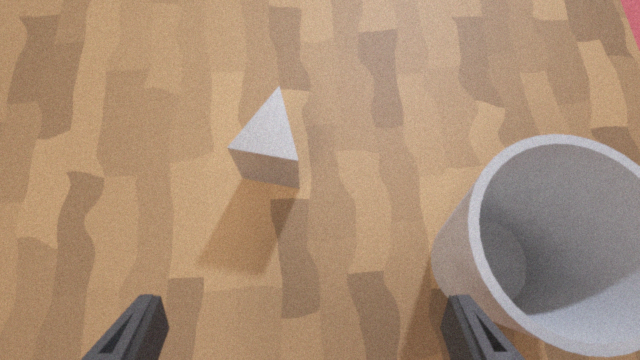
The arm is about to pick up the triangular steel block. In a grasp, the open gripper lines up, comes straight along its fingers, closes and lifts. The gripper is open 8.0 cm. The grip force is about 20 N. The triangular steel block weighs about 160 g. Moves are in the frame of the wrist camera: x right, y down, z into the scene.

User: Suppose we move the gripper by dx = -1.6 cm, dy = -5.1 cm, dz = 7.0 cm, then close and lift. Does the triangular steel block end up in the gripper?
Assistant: Yes

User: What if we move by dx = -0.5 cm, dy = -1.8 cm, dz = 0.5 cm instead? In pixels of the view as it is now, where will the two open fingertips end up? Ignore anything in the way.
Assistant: [156, 246] and [423, 247]

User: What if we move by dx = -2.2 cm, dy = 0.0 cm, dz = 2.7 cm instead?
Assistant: [132, 285] and [358, 286]

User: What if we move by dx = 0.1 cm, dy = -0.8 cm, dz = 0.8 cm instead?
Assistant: [180, 276] and [439, 276]

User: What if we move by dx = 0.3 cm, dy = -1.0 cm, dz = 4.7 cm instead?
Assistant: [219, 248] and [416, 248]
